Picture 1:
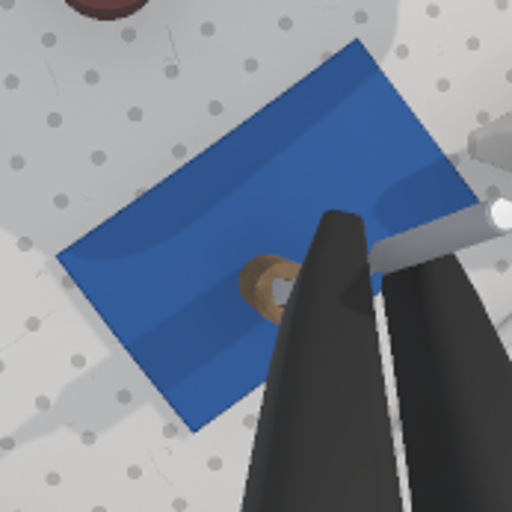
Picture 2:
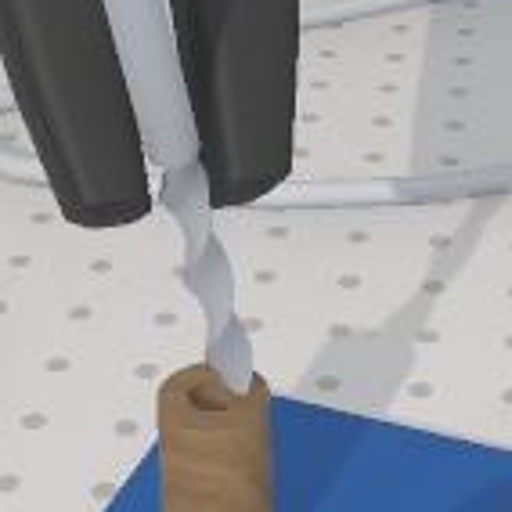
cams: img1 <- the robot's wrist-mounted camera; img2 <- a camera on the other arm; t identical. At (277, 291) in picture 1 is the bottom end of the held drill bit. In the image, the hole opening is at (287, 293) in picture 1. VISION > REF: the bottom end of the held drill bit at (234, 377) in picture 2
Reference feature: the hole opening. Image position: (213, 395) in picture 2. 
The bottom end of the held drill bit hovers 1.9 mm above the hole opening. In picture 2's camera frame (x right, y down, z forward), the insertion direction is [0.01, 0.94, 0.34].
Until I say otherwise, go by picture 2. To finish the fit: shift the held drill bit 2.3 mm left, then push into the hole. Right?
Not yet. Tilt the held drill bit's rear end 8° right and 20° away from the camera, pivoting on its leading end. Then make that move, and slide it straight in.
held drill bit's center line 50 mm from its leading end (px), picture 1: (424, 243)
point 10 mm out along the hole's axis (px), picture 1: (297, 299)
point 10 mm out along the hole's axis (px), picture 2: (210, 318)
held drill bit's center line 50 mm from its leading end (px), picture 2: (151, 67)
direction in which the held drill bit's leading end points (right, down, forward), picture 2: [0.13, 0.76, 0.64]
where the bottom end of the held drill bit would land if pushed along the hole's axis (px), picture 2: (234, 392)
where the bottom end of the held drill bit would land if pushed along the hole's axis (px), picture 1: (276, 290)
